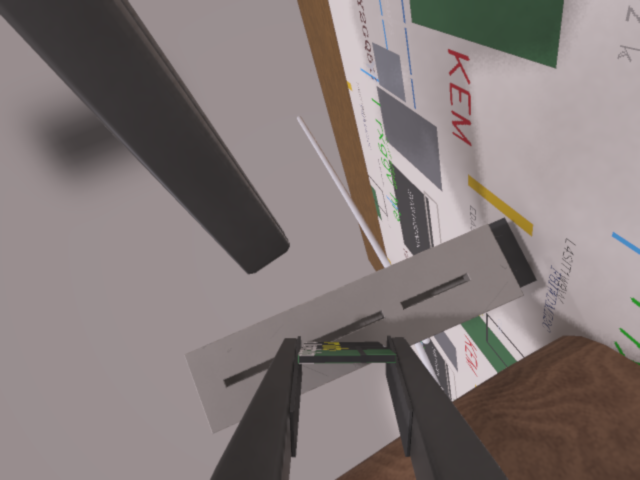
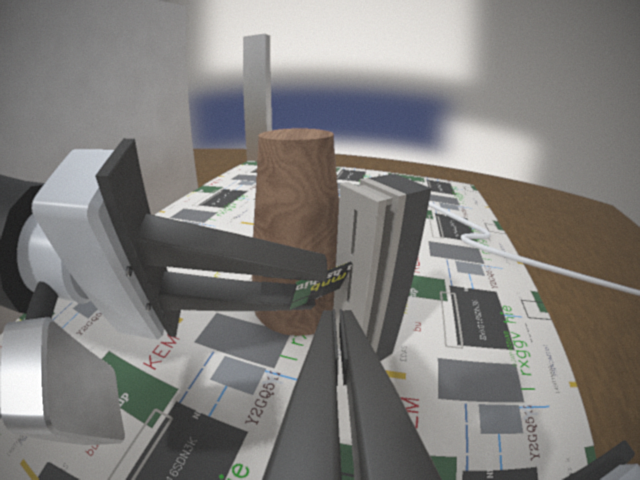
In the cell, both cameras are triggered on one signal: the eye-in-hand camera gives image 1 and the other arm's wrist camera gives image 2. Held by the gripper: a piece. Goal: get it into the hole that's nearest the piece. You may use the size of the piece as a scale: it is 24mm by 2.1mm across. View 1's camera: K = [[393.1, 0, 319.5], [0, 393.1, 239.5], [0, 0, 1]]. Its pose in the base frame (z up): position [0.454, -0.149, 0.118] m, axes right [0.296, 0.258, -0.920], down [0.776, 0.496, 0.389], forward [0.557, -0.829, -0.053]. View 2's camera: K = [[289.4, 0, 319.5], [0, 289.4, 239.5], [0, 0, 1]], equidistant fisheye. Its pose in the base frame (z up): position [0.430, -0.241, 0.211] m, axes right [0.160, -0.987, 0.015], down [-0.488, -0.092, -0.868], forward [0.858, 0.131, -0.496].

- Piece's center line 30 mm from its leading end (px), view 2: (296,295)
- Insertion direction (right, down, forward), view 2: [0.84, -0.26, 0.48]
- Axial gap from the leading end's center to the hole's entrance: 0.1 mm
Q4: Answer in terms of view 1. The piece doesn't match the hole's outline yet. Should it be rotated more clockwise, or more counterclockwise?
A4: It should be rotated more counterclockwise.
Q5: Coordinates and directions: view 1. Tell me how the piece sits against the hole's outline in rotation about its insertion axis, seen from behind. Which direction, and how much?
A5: Clockwise, 23 degrees
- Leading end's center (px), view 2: (345,275)
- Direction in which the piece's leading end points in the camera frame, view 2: [0.84, -0.26, 0.48]
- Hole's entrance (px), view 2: (349,285)
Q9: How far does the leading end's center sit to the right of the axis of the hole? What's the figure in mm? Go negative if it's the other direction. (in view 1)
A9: -2.6
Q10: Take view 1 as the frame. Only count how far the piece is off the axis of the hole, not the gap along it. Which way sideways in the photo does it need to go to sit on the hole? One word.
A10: right
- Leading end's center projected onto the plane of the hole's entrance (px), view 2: (345,275)
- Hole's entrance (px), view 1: (349,329)
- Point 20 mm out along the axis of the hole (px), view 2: (317,298)
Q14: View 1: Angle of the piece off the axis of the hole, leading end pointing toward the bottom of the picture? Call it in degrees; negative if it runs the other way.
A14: 0
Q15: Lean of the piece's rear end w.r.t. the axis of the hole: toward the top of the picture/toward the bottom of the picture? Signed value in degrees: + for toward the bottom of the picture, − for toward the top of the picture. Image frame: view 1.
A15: 0
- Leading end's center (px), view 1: (341,345)
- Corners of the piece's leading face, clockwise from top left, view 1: (304,342), (378,341), (378,348), (304,348)
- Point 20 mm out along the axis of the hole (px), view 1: (353,333)
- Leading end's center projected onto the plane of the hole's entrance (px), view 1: (341,345)
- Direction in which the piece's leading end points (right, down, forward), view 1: [0.01, 0.16, 0.99]
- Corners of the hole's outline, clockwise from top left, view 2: (349,265), (352,268), (348,303), (346,301)
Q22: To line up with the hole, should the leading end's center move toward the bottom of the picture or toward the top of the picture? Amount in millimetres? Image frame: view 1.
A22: Up, 5.0 mm
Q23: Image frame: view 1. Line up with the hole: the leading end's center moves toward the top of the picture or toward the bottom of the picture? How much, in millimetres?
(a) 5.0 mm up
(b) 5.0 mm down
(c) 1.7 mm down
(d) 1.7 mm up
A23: a
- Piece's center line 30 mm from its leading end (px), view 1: (346,357)
